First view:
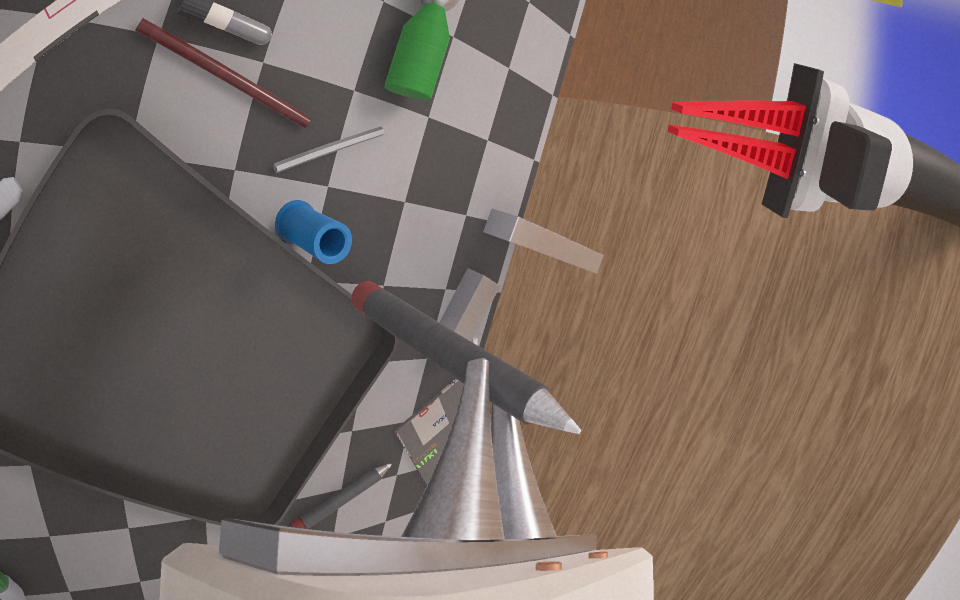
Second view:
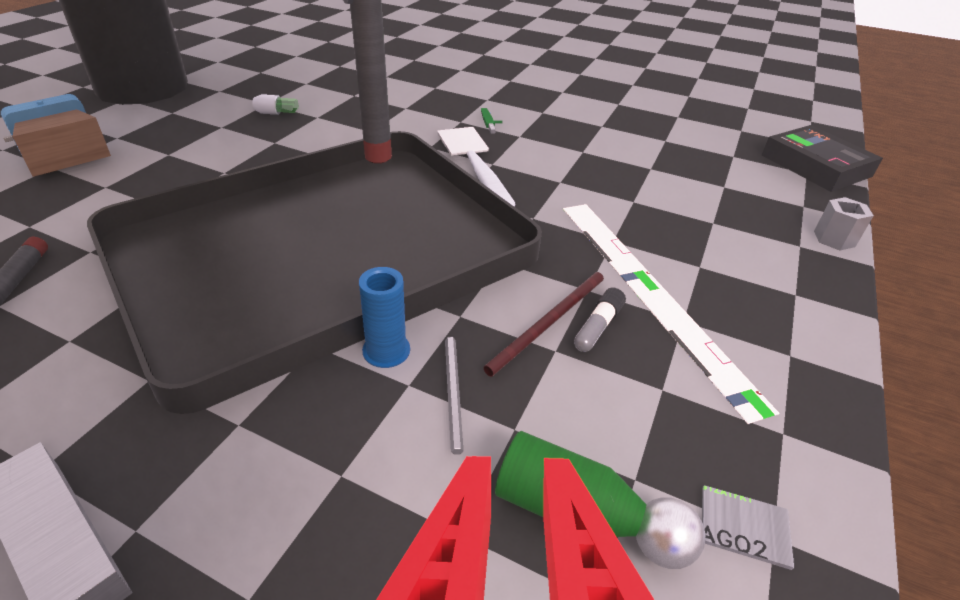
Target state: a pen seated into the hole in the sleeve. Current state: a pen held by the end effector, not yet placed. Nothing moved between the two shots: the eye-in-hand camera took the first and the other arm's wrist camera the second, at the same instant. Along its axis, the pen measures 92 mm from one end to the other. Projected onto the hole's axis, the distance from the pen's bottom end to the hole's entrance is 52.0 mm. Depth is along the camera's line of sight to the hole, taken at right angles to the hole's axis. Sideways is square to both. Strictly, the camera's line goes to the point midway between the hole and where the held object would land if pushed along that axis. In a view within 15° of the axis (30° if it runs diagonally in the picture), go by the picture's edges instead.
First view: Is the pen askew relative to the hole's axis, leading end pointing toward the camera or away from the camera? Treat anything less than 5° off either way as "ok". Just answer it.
ok
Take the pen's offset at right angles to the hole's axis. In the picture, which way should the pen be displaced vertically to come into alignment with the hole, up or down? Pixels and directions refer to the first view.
Up
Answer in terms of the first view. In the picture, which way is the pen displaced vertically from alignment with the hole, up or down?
Down
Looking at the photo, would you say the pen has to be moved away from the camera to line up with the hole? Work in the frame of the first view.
Yes
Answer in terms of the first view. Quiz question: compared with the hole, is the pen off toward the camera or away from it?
Toward it
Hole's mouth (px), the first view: (333, 243)
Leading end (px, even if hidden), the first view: (363, 294)
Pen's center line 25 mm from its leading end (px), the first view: (404, 322)
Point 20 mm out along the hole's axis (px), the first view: (354, 255)
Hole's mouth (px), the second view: (381, 280)
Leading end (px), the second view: (378, 158)
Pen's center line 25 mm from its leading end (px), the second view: (373, 98)
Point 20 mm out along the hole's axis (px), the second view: (378, 243)
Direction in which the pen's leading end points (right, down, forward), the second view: [-0.02, 0.75, 0.66]
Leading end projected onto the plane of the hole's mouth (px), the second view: (385, 259)
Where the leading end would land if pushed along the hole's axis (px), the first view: (303, 254)
